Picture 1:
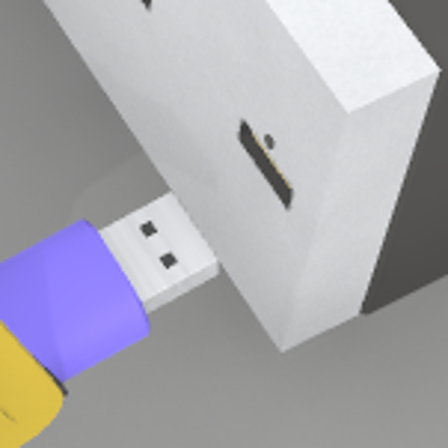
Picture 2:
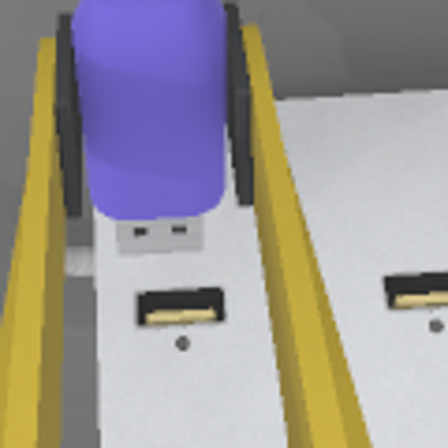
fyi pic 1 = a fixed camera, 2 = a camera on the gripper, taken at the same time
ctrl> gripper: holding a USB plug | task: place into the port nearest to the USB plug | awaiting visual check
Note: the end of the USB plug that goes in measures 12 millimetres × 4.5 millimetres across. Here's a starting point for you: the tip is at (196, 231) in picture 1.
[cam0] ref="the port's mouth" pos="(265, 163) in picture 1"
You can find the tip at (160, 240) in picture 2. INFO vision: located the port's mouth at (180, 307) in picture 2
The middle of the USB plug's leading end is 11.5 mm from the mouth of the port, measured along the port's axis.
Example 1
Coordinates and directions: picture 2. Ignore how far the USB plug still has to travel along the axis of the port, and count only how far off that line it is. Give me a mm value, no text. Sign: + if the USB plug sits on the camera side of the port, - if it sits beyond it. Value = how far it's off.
-5.0

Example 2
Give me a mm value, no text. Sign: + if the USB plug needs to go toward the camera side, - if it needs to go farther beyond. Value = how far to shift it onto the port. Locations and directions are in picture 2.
5.0

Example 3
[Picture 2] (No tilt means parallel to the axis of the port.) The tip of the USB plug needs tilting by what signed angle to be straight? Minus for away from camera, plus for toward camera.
-8°

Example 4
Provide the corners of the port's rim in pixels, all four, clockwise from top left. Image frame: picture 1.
(242, 116), (293, 189), (288, 211), (237, 138)

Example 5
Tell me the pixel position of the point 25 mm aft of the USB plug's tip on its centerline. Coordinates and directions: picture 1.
(31, 321)

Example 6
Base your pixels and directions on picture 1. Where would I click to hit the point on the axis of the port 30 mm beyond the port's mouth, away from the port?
(68, 256)

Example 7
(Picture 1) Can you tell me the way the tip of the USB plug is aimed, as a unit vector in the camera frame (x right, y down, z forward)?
[0.87, -0.48, 0.11]

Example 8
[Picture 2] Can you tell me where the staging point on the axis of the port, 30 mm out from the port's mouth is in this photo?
(176, 211)

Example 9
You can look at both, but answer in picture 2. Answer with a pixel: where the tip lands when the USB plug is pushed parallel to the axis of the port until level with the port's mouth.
(162, 275)

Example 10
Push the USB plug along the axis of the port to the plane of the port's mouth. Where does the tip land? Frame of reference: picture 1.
(269, 196)
